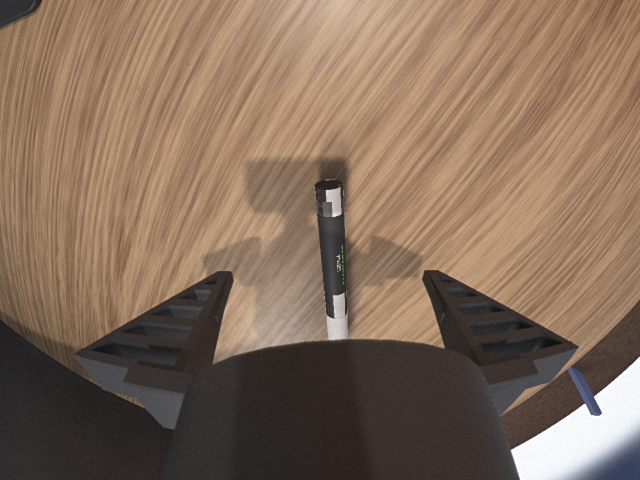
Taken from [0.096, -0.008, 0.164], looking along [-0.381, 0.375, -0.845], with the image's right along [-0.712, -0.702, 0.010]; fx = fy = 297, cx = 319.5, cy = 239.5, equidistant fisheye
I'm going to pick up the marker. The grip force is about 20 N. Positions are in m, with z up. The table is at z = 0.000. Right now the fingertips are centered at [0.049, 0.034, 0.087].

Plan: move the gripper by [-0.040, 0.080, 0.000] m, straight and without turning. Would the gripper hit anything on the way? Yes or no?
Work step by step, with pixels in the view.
Path of the gripper's tip: [329, 276] to [274, 395]
Height above the table: 0.087 m to 0.087 m
Nothing is in the way.
Answer: No
